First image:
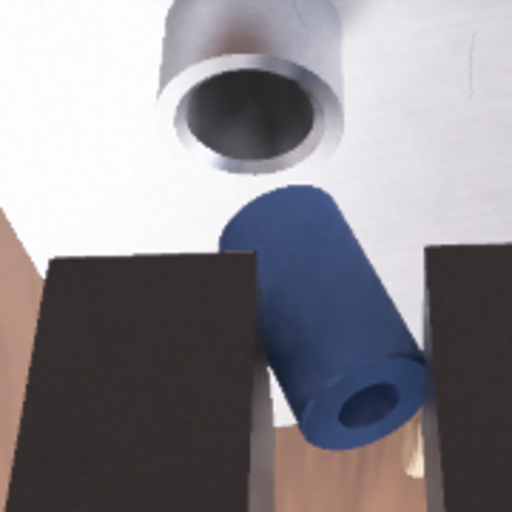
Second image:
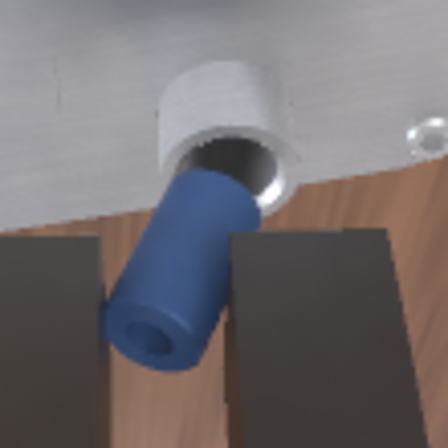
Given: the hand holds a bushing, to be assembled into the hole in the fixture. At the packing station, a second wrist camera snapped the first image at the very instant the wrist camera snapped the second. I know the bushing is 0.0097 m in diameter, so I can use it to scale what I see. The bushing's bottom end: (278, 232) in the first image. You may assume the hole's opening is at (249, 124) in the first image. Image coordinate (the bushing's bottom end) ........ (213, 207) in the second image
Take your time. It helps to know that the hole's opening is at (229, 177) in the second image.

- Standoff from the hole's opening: 7.8 mm
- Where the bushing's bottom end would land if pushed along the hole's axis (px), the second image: (209, 151)
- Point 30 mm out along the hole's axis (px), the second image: (249, 424)
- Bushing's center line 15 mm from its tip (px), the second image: (156, 324)
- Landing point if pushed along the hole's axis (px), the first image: (280, 157)

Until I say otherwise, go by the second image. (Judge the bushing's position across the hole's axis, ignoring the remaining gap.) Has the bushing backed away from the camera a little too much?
No
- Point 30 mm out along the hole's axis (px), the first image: (236, 467)
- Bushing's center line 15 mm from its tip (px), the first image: (359, 386)
